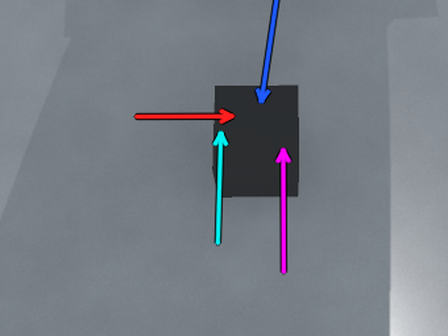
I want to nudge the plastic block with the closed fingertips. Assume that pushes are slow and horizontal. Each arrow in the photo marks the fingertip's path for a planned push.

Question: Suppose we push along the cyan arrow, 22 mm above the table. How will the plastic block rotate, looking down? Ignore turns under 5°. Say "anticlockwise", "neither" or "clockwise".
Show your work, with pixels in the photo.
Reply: The push goes from (217, 242) to (220, 133).
In the photo, it goes mostly up.
The center of mass is at (257, 142). Projected to the push's height, it's at (256, 132).
The push's line passes left of the center of mass.
Pushing up, left of the center of mass, turns it clockwise.
Answer: clockwise
